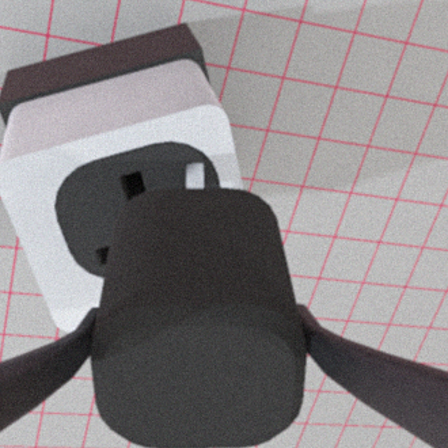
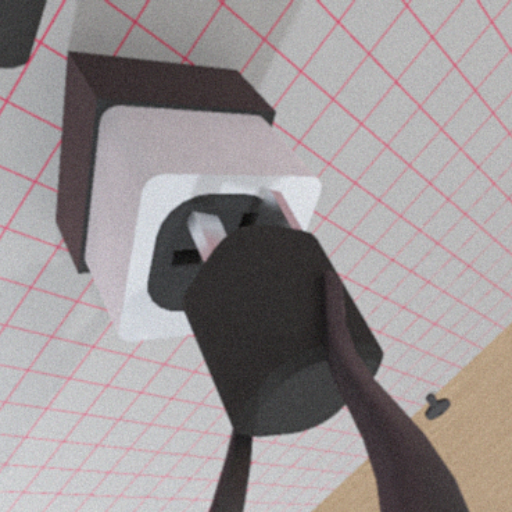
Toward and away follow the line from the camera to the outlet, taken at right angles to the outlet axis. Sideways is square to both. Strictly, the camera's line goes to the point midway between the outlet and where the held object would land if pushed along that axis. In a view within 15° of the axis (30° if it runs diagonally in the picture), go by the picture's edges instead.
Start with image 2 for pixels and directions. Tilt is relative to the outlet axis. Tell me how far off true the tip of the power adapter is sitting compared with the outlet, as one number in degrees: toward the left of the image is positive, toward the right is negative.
-6.3°
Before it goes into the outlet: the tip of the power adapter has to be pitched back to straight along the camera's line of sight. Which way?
Away from the lens
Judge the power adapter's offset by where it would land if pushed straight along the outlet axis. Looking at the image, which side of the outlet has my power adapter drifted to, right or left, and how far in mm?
Right, 9 mm
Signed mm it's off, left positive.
-9 mm
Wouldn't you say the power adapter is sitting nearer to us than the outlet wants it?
Yes
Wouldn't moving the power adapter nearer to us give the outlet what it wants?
No
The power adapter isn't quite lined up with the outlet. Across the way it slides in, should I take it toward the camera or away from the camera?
away
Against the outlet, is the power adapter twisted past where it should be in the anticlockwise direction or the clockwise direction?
clockwise
